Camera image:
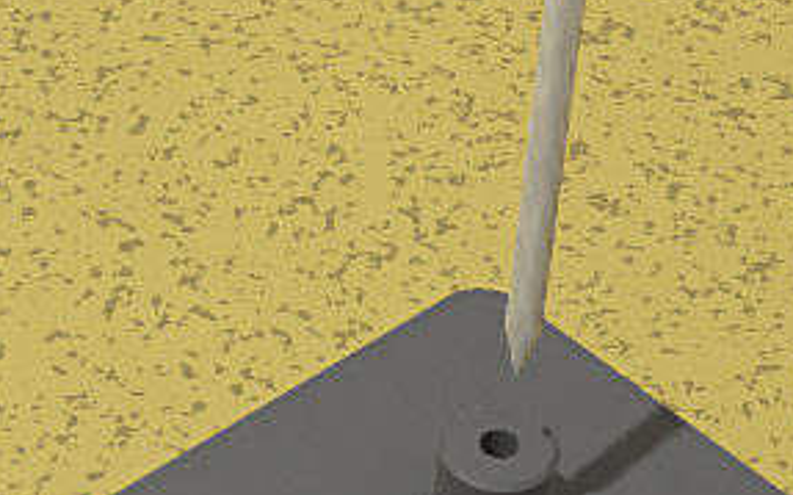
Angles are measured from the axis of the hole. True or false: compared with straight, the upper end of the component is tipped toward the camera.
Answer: False
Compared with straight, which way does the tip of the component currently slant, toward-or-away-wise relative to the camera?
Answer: Toward the camera
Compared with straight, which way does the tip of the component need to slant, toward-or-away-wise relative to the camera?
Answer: Away from the camera
